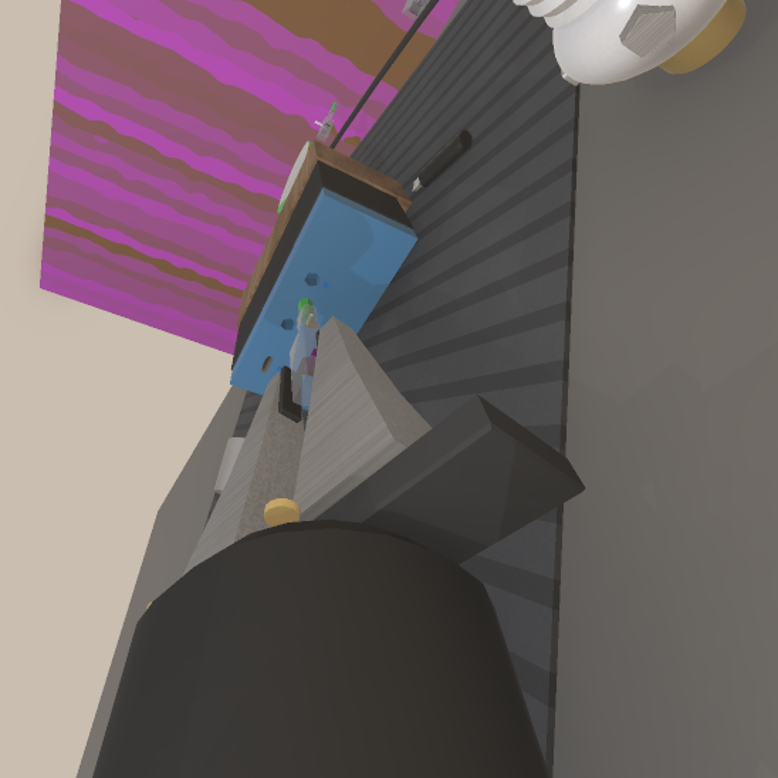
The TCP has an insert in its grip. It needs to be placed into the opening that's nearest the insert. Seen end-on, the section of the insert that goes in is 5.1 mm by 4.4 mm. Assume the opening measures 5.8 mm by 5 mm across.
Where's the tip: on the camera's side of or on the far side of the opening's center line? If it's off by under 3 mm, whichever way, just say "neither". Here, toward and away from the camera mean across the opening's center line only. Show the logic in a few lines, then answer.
Tip at [305, 303], opening at [312, 279]
Gap along the axis ≈ 8.0 mm
Pushed straight in, it lands at [304, 291]
Its miss has a component of 11.6 px away from the camera
Scale that way ≈ 2.48 px/mm
Offset = 11.6 / 2.48 = 4.7 mm
Answer: far side
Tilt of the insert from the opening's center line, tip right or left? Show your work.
Tip at [305, 303]
30 mm back along its center line: [312, 368]
If it were straight, that would be at [307, 357]
The difference has a component of 4.5 px right
At about 3.48 px/mm, that's 4.5 / 3.48 = 1.3 mm
Its tail end leans asin(1.3 / 30) = 2° that way, so its tip points left
Answer: left
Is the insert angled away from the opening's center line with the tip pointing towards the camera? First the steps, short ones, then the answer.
Tip at [305, 303]
30 mm back along its center line: [312, 368]
If it were straight, that would be at [307, 357]
The difference has a component of 11.6 px away from the camera
At about 2.74 px/mm, that's 11.6 / 2.74 = 4.2 mm
Its tail end leans asin(4.2 / 30) = 8° that way, so its tip points towards the camera
Answer: yes
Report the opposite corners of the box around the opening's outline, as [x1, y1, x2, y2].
[304, 273, 320, 286]
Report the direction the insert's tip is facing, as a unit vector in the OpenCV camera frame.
[-0.08, -0.64, 0.77]
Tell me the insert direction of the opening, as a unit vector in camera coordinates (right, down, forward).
[-0.03, -0.53, 0.85]
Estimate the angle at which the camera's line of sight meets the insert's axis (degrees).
39°
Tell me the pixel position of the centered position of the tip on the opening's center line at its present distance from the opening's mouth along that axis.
[313, 290]
